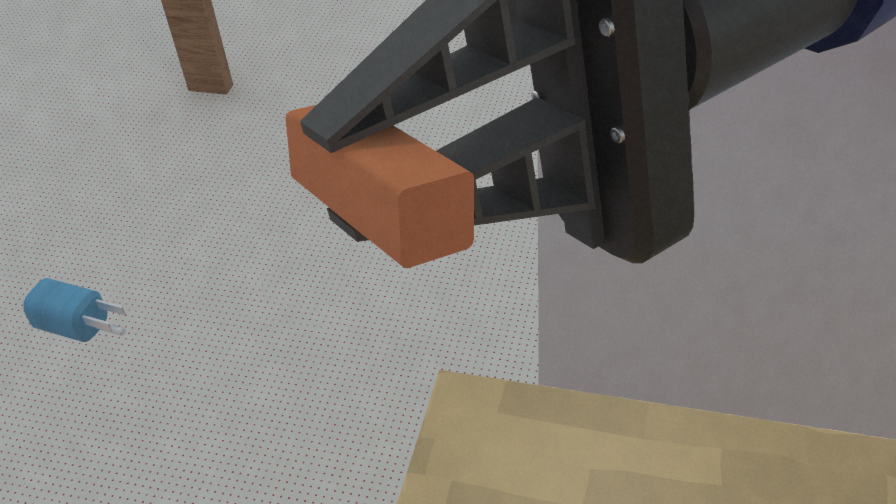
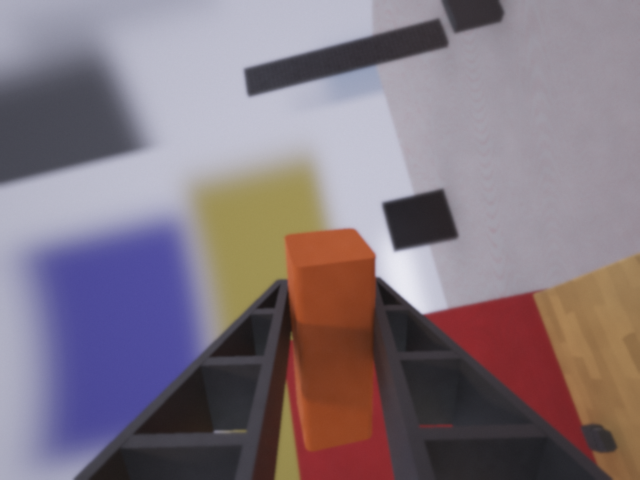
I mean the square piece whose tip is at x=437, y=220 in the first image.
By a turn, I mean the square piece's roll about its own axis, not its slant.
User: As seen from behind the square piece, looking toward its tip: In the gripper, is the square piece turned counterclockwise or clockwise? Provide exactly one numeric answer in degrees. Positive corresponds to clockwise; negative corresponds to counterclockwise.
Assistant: -12
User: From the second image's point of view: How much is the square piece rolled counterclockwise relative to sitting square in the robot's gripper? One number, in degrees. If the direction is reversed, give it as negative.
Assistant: +12
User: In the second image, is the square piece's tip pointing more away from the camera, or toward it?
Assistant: Away
